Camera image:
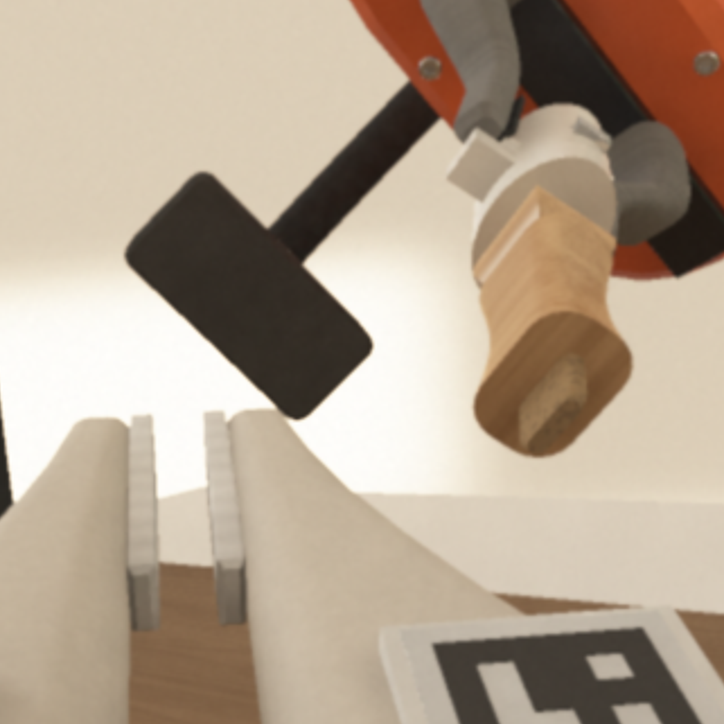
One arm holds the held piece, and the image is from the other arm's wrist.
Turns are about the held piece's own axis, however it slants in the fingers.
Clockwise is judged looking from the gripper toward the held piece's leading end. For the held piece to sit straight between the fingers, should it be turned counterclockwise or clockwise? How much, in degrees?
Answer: counterclockwise, 16.1°
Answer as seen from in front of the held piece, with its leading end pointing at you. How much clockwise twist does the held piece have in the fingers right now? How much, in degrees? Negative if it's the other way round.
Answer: -16.1
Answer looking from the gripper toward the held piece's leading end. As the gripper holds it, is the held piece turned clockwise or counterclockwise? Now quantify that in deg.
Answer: clockwise, 16.1°
